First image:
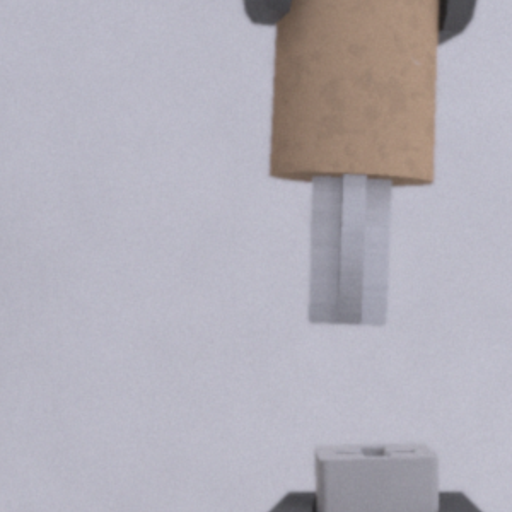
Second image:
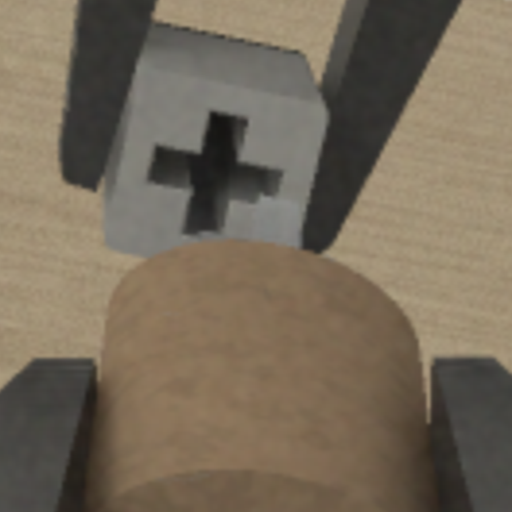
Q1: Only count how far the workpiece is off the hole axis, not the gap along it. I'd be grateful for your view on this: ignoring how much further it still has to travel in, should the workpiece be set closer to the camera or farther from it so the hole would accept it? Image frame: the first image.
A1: closer

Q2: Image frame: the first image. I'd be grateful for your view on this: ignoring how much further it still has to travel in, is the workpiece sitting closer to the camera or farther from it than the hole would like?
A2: farther

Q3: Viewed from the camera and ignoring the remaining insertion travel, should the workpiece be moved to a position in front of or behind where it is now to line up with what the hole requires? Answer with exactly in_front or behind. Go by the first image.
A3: in_front

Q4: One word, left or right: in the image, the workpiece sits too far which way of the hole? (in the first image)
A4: left

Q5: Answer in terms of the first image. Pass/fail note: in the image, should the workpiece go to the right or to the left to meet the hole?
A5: To the right

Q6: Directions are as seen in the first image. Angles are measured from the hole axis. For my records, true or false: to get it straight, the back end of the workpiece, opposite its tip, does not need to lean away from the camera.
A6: True

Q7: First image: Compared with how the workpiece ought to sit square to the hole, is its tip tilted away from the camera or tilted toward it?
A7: Toward it

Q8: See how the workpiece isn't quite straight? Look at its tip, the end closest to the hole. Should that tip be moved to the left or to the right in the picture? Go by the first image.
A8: Right

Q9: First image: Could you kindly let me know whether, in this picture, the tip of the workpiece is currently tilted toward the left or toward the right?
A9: The tip is tilted toward the left.

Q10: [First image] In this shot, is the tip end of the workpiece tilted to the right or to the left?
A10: It's tilted to the left.
